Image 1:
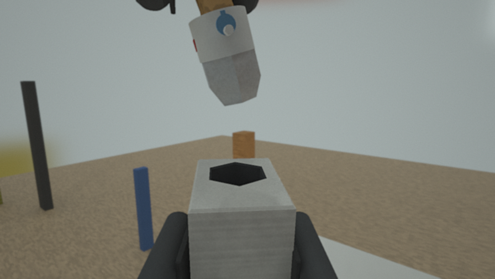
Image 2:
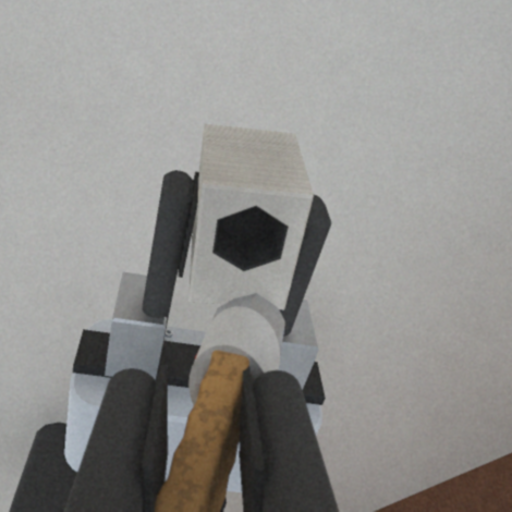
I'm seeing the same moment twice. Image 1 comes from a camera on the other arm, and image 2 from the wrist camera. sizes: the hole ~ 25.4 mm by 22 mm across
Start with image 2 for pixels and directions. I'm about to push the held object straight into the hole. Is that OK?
No. Swing the held object's rear end 16° right and 2° farther from the camera, pivoting on its tip. Turn it 5° clockwise, as seen from its rear end. Move the held object 3.3 mm closer to the camera. Then slide it straight in.
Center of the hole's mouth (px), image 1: (237, 172)
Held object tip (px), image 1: (239, 100)
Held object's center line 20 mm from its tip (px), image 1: (224, 47)
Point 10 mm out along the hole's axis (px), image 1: (237, 150)
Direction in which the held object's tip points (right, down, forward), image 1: [0.25, 0.92, 0.31]
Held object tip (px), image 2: (255, 312)
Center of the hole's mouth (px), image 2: (249, 239)
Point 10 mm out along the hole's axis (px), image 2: (251, 258)
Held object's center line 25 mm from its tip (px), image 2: (234, 377)
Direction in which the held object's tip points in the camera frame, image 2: [0.27, -0.55, 0.79]
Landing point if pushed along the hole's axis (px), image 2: (249, 247)
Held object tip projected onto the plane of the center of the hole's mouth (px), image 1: (238, 175)
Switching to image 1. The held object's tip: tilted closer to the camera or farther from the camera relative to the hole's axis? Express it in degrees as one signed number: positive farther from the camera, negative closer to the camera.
3
